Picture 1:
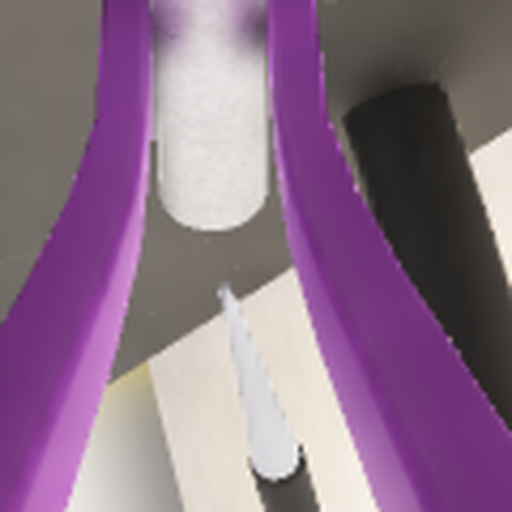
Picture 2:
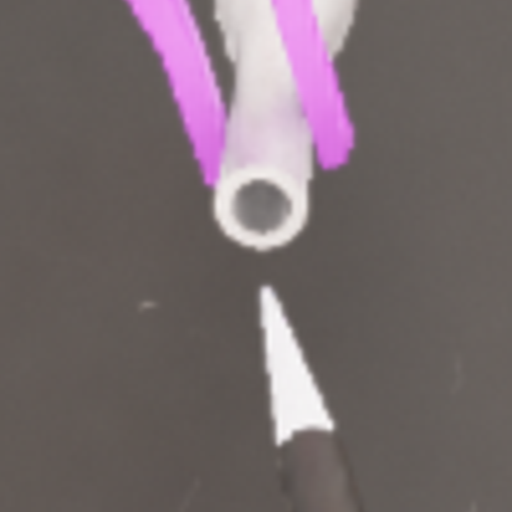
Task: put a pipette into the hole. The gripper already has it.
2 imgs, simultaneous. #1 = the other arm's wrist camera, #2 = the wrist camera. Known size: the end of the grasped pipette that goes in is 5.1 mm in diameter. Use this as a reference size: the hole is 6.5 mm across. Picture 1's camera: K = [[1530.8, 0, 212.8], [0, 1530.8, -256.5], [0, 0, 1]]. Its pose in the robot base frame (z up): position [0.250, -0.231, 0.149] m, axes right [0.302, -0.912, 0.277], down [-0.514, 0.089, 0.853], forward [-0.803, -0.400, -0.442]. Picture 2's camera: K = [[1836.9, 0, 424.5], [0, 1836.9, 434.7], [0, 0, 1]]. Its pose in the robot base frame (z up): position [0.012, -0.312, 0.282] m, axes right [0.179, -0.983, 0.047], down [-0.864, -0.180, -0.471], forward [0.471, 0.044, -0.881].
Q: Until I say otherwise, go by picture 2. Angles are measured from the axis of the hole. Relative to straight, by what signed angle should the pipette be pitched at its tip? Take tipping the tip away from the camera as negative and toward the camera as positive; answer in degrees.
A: +2.3°
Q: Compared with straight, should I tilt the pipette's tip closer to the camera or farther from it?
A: Closer to the camera.
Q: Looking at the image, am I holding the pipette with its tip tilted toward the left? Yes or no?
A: Yes
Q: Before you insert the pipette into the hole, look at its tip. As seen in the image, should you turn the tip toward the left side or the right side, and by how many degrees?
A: The right side, 9.9 degrees
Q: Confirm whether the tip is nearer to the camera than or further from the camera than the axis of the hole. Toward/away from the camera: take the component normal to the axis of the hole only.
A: Further
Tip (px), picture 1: (224, 287)
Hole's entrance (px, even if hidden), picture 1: (213, 187)
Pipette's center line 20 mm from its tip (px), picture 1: (260, 406)
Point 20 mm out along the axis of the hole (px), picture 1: (216, 330)
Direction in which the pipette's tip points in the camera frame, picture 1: [-0.19, -0.81, -0.56]
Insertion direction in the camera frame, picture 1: [-0.02, -0.84, -0.54]
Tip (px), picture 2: (266, 292)
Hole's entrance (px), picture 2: (260, 207)
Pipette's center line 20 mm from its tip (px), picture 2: (294, 395)
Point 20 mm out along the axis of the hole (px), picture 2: (249, 299)
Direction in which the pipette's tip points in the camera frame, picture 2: [-0.20, -0.52, 0.83]
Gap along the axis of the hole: 16.0 mm
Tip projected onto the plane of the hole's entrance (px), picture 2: (273, 219)
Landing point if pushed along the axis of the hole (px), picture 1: (222, 171)
